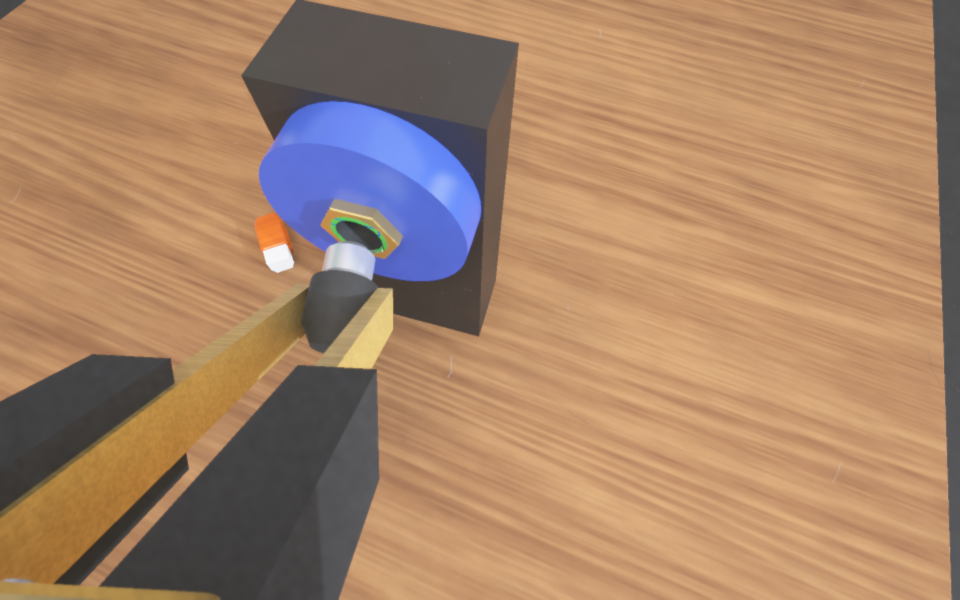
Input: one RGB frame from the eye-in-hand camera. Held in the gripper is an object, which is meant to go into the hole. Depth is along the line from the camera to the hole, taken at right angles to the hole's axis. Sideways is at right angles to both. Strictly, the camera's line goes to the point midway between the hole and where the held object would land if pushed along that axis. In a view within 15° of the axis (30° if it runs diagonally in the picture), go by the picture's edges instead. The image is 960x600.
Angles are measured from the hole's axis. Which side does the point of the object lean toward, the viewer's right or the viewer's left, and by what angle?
The viewer's left, 12°
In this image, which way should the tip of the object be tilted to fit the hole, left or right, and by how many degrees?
Right, 12 degrees
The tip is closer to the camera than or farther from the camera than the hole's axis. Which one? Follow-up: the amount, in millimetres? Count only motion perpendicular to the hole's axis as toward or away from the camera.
0 mm
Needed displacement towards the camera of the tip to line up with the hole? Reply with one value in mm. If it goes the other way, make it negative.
0
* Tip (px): (352, 249)
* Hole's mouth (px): (358, 235)
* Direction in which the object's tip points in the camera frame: [0.05, -0.90, 0.43]
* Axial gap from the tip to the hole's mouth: 6 mm
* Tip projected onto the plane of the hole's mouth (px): (358, 235)
